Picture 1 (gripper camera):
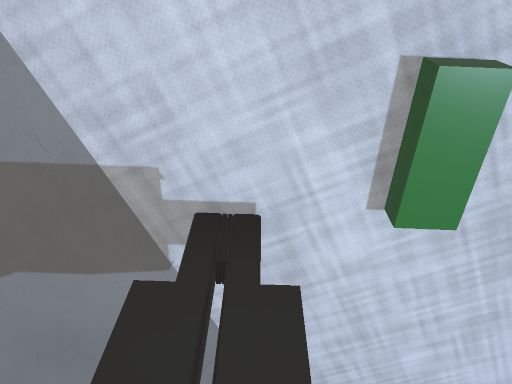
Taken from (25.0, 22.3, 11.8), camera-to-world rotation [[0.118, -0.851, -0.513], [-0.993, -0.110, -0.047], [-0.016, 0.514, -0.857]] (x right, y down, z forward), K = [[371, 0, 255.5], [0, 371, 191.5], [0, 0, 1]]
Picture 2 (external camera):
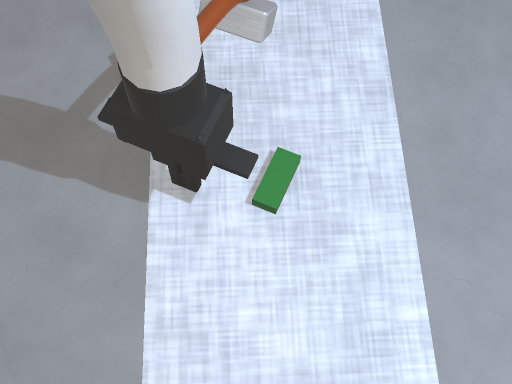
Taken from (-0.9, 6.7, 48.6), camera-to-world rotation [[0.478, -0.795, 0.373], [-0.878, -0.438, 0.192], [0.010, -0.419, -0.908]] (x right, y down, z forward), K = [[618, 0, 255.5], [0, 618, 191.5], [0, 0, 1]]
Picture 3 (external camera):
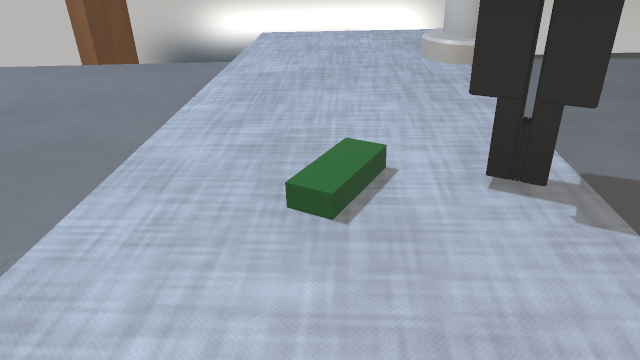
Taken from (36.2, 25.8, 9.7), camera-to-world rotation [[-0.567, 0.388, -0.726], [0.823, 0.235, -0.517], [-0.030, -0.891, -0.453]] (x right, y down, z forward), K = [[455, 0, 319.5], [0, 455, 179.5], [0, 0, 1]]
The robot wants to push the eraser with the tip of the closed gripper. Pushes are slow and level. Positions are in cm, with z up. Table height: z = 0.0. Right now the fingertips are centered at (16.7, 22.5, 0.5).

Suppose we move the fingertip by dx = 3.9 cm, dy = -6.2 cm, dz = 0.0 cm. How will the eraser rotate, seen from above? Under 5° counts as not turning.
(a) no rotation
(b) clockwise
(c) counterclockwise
a

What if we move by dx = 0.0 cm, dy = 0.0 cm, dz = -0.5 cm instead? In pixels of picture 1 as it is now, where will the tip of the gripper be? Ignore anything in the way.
(228, 217)

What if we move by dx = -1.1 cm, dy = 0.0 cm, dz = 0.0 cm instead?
(225, 247)
